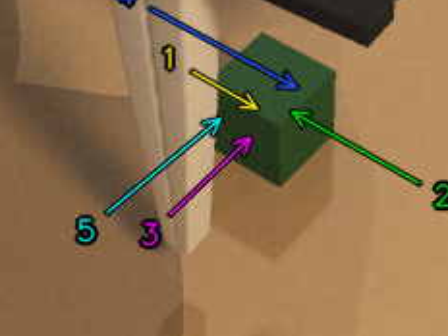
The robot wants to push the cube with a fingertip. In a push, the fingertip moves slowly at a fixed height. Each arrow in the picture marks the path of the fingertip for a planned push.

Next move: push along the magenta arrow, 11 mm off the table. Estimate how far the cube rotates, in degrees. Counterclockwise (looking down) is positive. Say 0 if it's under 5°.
0
